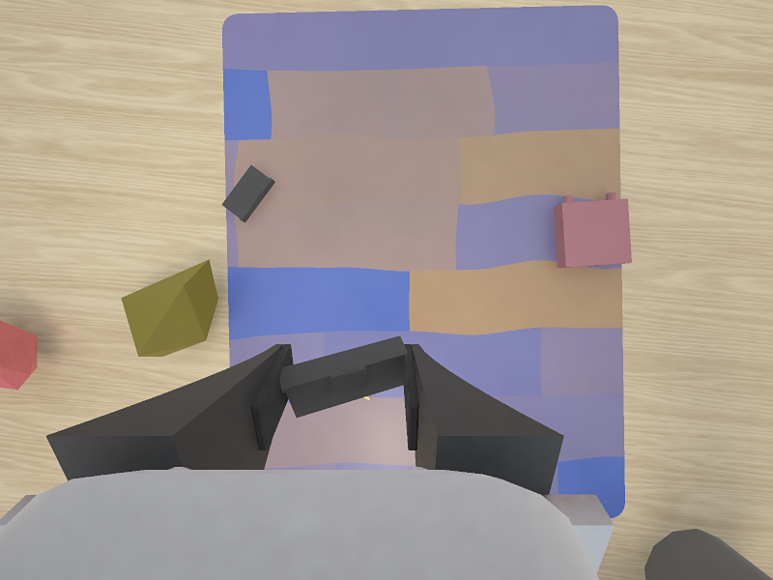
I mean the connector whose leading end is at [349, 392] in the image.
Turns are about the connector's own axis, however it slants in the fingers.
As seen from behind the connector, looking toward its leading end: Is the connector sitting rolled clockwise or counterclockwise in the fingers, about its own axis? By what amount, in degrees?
counterclockwise, 19°

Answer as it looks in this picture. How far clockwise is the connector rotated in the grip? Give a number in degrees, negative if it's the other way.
-19

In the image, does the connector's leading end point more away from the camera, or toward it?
away

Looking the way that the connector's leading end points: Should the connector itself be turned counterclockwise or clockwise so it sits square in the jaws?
clockwise

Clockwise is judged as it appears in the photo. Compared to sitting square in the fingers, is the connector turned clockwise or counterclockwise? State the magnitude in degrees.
counterclockwise, 19°
